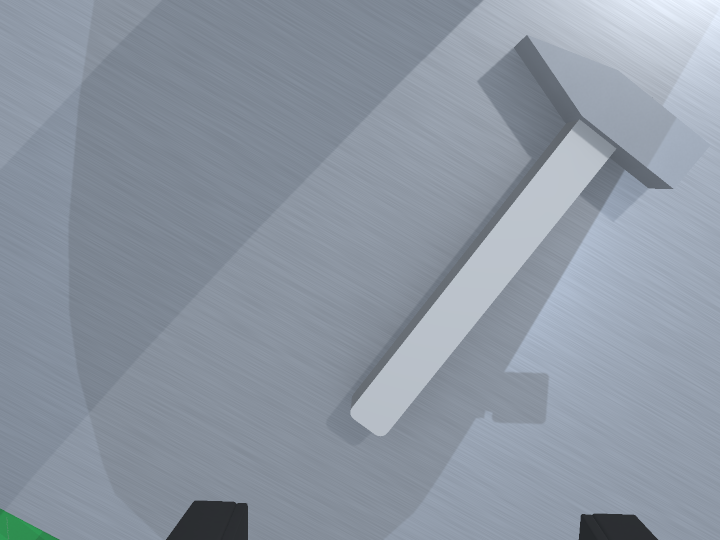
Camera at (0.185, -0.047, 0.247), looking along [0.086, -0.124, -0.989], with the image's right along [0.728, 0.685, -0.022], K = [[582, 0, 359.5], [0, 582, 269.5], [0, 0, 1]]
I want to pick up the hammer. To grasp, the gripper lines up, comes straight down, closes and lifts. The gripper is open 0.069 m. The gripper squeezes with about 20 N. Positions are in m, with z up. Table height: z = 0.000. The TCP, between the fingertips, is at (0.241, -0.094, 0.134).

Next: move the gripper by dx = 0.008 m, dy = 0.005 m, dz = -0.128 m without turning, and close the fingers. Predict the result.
It swings in the fingers, since they grip too far from its center of mass.

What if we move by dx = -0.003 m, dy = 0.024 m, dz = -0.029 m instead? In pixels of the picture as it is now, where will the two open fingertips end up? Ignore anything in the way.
(325, 392) and (599, 400)

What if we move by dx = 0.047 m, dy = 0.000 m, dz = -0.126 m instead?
(391, 426) and (552, 431)
